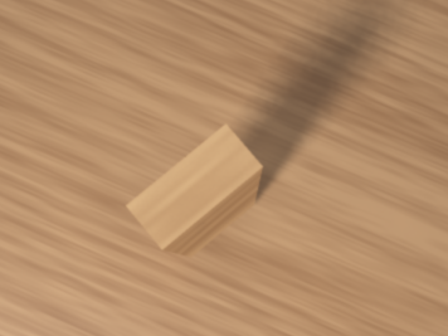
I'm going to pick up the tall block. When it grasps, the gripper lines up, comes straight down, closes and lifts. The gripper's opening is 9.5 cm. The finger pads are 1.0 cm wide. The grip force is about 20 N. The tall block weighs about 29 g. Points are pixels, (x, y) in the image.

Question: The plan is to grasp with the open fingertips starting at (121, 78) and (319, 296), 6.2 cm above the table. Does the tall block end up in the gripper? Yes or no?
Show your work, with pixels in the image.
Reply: Way in: clear.
The fingers overlap it by 2.2 cm from their tips.
Width at the pads: 1.5 cm
Once gripped, the pads press on it head-on.
Weight: about 29 g
Center of mass: (204, 205), 0.7 cm horizontally from the middle of where it's gripped
The pads can hold that.
Answer: Yes
